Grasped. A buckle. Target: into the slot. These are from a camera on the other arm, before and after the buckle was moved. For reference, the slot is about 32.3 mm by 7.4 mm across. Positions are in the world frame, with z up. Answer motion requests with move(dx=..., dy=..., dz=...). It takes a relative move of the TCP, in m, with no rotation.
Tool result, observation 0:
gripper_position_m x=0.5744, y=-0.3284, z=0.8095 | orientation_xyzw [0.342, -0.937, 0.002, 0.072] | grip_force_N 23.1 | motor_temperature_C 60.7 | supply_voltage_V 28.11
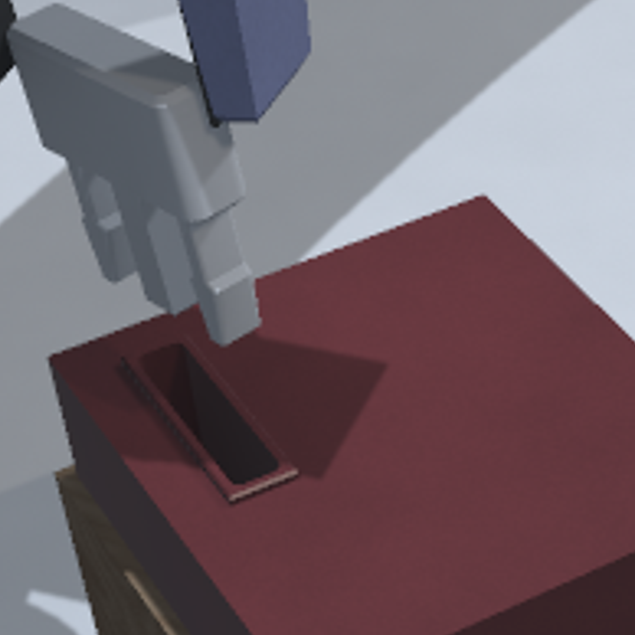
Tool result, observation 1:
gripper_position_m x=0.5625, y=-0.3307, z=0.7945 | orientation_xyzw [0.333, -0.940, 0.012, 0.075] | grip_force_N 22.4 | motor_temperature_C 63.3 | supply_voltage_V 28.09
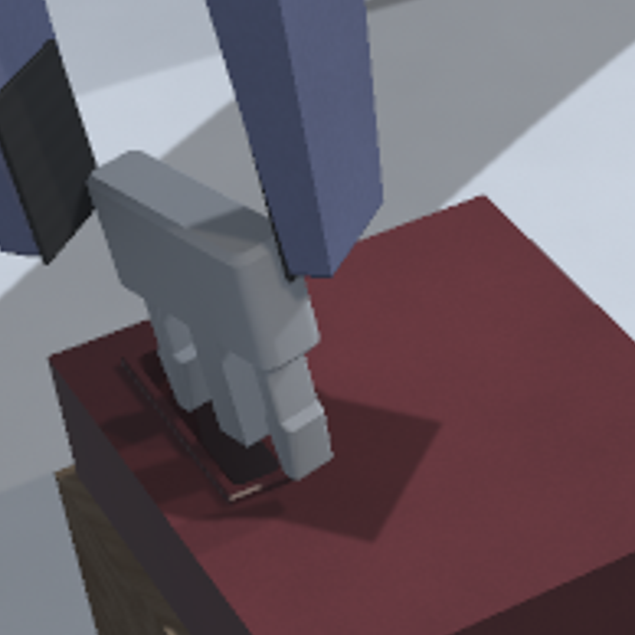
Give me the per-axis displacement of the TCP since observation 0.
x=-0.0119, y=-0.0023, z=-0.0150
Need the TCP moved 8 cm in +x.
move(dx=0.0800, dy=0.0000, dz=0.0000)
